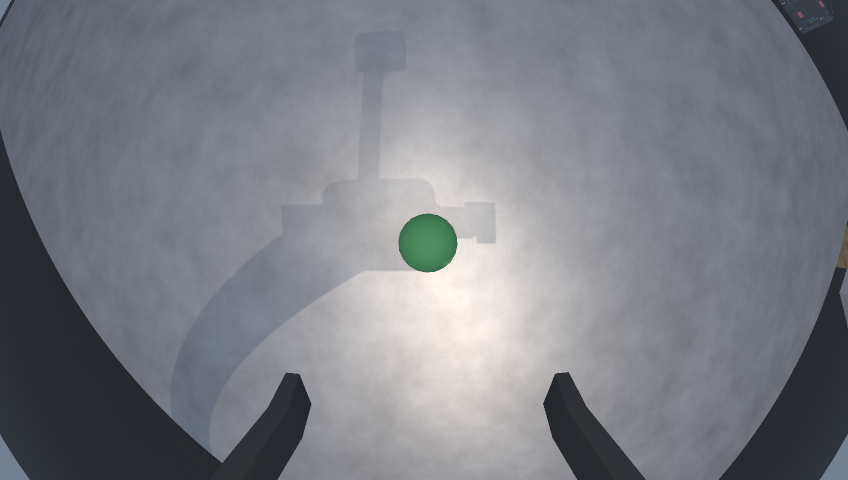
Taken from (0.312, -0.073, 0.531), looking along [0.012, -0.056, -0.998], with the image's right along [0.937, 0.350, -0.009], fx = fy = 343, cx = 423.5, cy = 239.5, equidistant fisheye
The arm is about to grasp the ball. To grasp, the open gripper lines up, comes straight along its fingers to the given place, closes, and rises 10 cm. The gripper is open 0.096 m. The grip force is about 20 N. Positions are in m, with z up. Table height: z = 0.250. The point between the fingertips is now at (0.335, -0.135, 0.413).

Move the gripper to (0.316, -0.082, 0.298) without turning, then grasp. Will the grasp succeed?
No

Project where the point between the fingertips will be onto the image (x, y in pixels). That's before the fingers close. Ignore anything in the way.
(427, 235)
